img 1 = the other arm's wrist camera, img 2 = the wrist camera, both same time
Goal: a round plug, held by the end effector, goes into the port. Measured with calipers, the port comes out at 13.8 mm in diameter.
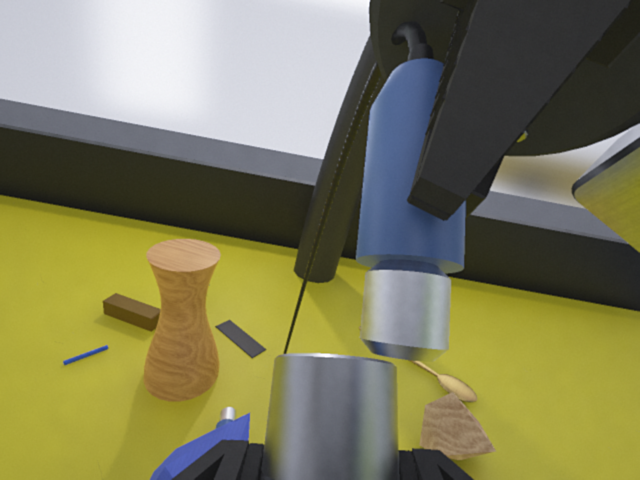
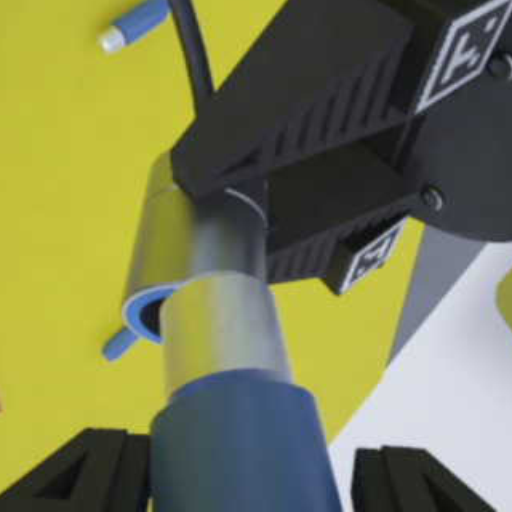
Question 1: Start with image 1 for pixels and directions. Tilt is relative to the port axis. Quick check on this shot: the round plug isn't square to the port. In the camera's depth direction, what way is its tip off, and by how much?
Away from the camera, 11°
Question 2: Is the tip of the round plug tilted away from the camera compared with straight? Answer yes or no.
yes
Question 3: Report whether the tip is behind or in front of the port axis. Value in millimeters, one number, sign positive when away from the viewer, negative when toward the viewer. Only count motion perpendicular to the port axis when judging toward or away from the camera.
-2
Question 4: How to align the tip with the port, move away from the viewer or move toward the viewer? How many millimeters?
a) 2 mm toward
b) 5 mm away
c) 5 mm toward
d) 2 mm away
d
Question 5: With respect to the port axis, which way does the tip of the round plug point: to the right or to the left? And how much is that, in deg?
4° left
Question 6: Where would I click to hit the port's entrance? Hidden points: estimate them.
(335, 361)
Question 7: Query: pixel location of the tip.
(401, 356)
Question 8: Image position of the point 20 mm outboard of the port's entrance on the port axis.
(340, 245)
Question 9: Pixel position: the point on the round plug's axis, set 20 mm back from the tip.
(409, 229)
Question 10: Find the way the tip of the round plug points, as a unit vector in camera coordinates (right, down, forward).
[-0.12, 0.97, -0.22]
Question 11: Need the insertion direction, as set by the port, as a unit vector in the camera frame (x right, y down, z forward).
[-0.07, 0.91, -0.41]
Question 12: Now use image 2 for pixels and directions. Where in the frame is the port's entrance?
(191, 321)
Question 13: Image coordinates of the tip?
(215, 293)
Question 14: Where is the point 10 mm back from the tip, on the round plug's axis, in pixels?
(227, 378)
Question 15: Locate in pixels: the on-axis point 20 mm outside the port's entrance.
(170, 502)
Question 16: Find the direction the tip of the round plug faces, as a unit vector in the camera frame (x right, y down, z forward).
[-0.14, -0.66, 0.74]
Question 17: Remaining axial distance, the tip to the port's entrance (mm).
1 mm
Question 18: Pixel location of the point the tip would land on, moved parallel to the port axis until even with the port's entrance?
(216, 284)
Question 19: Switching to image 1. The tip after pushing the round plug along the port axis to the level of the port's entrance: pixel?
(402, 364)
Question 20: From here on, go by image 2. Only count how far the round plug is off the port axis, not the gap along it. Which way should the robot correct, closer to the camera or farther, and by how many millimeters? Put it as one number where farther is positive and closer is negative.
+10 mm
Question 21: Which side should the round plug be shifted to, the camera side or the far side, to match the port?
The far side, 10 mm.
